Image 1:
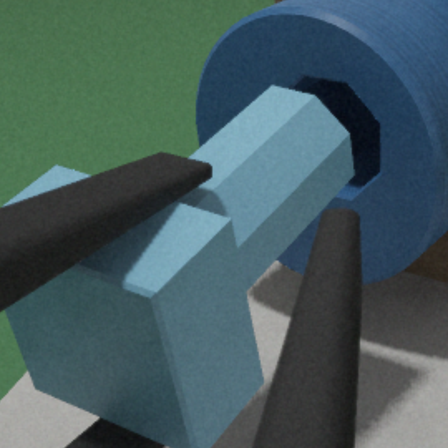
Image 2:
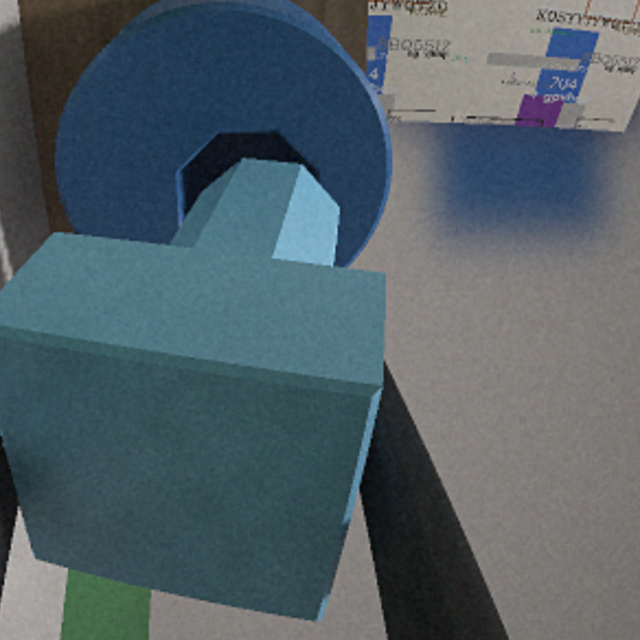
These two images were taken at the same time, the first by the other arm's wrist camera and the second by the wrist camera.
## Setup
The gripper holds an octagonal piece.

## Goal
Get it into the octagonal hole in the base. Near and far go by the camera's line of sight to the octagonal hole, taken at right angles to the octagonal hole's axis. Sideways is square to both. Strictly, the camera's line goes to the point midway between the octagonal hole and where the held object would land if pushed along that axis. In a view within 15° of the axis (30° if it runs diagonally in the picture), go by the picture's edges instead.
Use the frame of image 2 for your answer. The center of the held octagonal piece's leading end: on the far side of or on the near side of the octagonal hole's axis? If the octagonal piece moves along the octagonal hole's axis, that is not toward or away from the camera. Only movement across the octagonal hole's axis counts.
Far side

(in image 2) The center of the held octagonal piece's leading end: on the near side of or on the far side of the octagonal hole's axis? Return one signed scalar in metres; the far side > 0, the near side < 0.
0.001

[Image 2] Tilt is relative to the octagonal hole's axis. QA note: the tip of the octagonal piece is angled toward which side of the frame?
Right
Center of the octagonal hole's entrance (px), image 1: (326, 138)
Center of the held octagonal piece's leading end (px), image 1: (303, 138)
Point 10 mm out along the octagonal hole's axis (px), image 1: (306, 150)
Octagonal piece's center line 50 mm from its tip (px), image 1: (191, 247)
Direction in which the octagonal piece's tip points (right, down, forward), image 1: [0.47, -0.53, 0.71]
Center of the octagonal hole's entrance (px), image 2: (248, 198)
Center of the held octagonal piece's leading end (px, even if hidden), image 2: (269, 223)
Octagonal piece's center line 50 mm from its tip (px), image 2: (224, 344)
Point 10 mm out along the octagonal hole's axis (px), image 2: (249, 214)
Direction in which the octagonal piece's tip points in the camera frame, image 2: [0.25, -0.51, 0.82]
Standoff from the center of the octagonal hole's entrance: 0.013 m
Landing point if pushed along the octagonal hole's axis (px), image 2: (266, 201)
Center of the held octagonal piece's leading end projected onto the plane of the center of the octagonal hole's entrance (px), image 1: (328, 123)
